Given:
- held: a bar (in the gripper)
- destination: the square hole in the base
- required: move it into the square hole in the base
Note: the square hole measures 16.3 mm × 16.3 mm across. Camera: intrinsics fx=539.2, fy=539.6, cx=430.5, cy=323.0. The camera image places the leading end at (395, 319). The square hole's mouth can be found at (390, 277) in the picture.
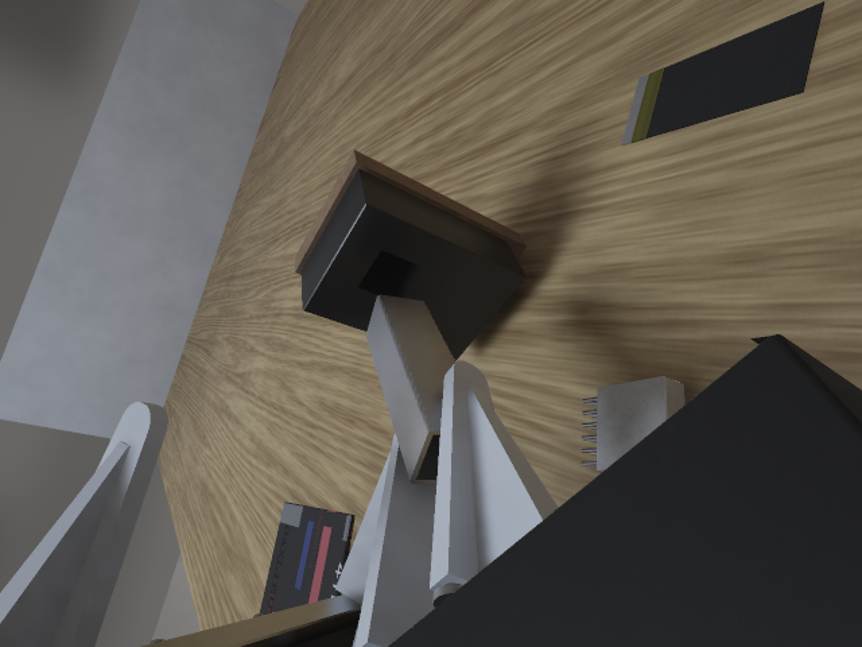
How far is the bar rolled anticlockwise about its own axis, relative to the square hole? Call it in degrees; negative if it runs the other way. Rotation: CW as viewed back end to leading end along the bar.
+13.3
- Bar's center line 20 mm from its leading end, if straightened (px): (406, 368)
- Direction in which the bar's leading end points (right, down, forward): [-0.26, -0.52, 0.82]
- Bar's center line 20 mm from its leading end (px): (411, 358)

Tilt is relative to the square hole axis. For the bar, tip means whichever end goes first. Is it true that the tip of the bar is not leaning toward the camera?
Yes

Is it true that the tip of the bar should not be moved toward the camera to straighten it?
No
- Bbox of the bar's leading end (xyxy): [365, 294, 426, 343]
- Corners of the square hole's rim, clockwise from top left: (381, 249), (424, 267), (399, 303), (357, 287)

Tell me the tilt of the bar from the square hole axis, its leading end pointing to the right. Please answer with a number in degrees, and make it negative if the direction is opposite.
-5.3

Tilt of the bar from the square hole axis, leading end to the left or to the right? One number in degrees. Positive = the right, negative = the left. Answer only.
-5.3

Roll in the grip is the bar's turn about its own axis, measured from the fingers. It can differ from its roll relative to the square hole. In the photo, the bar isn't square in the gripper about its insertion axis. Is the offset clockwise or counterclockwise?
Counterclockwise

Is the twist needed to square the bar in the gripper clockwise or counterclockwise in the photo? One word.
clockwise

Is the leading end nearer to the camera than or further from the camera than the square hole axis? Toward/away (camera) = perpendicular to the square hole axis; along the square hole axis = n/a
Nearer

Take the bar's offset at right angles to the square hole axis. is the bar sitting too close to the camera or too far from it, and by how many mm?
too close to the camera, 1 mm

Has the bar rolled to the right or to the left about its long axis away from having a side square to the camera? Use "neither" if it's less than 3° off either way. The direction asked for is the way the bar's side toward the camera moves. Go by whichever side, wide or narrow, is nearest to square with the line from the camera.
Right
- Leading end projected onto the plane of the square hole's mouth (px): (385, 275)
